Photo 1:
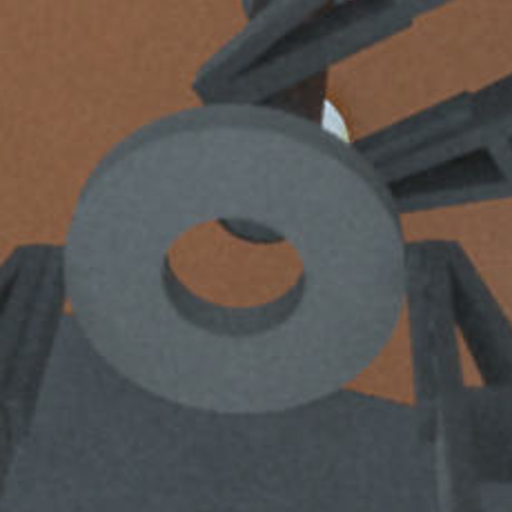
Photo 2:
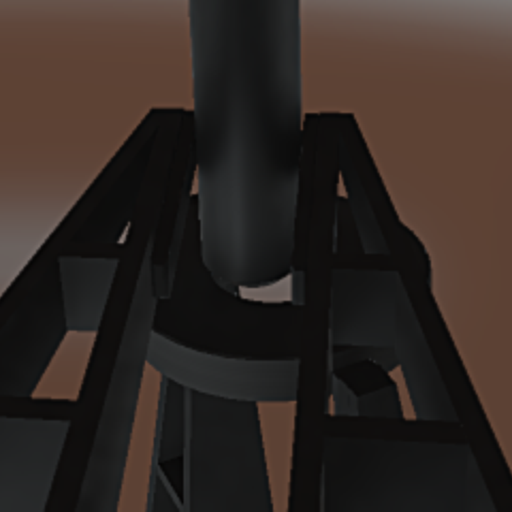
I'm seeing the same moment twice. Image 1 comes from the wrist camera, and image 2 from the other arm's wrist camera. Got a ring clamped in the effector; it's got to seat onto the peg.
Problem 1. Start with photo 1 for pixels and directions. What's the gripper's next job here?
Tilt the ring's rear end 2° left, pivoting on its leading end. Move the ring 2 mm right and 5 mm to the near side. Then guide it straight on.
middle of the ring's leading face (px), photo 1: (236, 250)
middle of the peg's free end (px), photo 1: (259, 208)
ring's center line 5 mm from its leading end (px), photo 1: (233, 274)
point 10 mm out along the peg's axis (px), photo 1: (251, 256)
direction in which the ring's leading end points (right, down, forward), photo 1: [0.09, -0.47, 0.88]
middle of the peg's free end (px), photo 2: (253, 267)
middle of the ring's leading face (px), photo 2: (275, 264)
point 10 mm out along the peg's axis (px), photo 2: (256, 335)
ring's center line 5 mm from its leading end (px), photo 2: (276, 298)
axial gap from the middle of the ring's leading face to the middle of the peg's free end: 3 mm
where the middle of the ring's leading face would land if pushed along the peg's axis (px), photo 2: (274, 247)
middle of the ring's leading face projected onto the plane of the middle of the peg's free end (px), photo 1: (238, 238)
